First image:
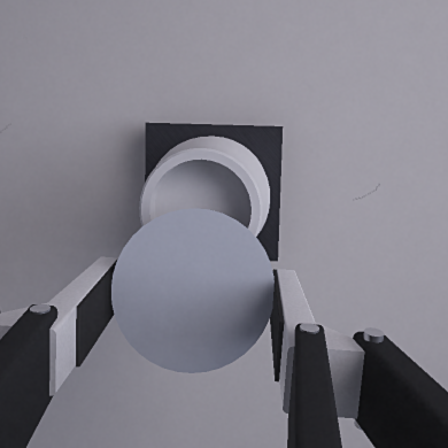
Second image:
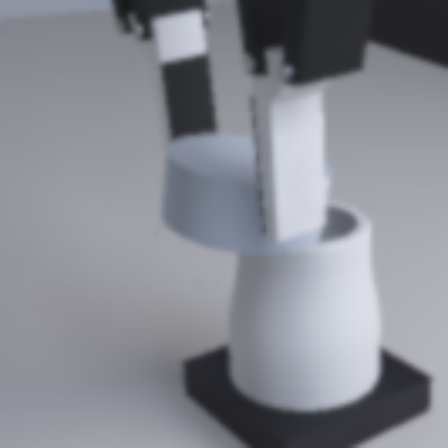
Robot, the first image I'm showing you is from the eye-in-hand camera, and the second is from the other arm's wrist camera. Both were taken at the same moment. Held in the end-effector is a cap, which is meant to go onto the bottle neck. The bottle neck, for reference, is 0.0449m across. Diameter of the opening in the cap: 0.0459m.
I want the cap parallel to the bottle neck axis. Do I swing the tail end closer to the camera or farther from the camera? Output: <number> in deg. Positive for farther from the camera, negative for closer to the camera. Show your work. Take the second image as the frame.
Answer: If it were straight, the cap would be seen about 68° from end-on
It's seen about 70° from end-on
Its tail end leans 70 - 68 = 2° farther from the camera, so its leading end points closer to the camera
Answer: -2

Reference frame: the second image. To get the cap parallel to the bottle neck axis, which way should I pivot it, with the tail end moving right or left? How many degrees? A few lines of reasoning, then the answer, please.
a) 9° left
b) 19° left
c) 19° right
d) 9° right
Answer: Leading end at (241, 222)
20 mm back along its center line: (249, 161)
If it were straight, that would be at (238, 161)
The difference has a component of 10.7 px right
At about 3.27 px/mm, that's 10.7 / 3.27 = 3.3 mm
Its tail end leans asin(3.3 / 20) = 9° that way, so its leading end points left
Answer: a

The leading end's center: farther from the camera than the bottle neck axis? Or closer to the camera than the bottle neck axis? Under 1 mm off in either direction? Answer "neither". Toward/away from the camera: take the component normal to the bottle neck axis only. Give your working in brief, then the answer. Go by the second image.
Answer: Leading end at (241, 222), bottle neck at (303, 222)
Gap along the axis ≈ 5.7 mm
Pushed straight on, it lands at (241, 239)
Its miss has a component of 15.6 px closer to the camera
Scale that way ≈ 1.17 px/mm
Offset = 15.6 / 1.17 = 13.3 mm
Answer: closer
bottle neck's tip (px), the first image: (200, 210)
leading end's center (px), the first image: (195, 280)
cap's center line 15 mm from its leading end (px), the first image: (194, 287)
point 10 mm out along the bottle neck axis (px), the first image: (197, 214)
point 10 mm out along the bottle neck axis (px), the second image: (302, 193)
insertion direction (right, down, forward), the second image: [0.02, 0.90, 0.44]
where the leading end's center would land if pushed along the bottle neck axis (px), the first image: (197, 275)

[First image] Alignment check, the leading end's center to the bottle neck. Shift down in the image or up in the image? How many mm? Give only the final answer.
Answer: 24.1 mm up

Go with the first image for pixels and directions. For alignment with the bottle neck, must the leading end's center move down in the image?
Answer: no
